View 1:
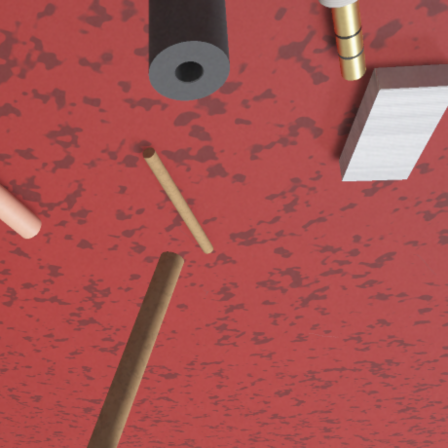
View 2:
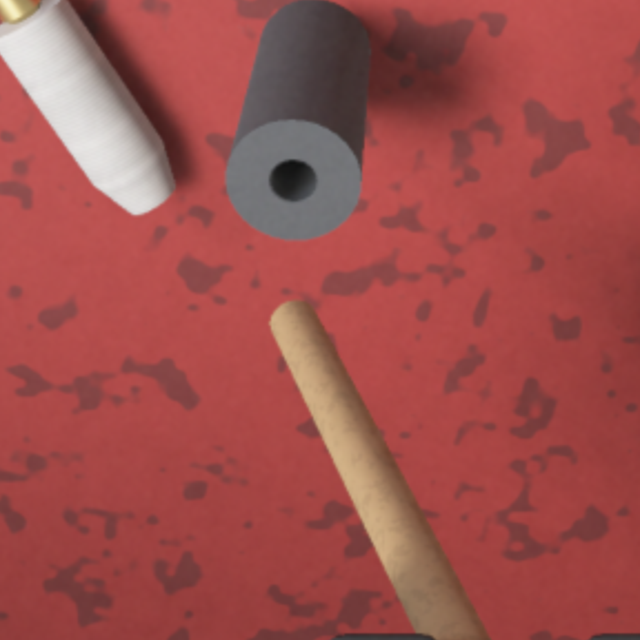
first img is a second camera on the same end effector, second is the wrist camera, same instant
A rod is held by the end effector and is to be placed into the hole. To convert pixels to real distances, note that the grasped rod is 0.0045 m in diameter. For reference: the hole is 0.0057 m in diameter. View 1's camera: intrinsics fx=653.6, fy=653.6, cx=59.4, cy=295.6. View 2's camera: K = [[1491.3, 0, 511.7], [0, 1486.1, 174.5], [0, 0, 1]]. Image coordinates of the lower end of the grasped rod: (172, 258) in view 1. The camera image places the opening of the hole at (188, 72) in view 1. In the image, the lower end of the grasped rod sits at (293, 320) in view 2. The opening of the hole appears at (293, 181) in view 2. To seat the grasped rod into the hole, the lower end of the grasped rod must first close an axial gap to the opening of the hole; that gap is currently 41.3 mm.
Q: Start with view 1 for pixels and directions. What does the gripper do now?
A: Tilt the rod's tail end 18° right and 4° to the far side, pivoting on its tip. Shift the rod 4.2 mm right and 4.7 mm to the near side. Then push it straight in.
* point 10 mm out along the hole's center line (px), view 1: (190, 109)
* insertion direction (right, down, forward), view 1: [0.06, -0.90, 0.44]
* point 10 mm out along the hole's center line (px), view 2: (287, 219)
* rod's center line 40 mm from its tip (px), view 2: (430, 590)
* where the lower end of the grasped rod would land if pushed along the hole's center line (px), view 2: (318, 141)
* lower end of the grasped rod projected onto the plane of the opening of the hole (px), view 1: (169, 90)
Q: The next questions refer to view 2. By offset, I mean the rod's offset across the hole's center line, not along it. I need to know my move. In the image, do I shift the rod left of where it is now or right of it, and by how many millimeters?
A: Left of it, 2.2 mm
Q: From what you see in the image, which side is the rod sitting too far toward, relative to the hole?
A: The right
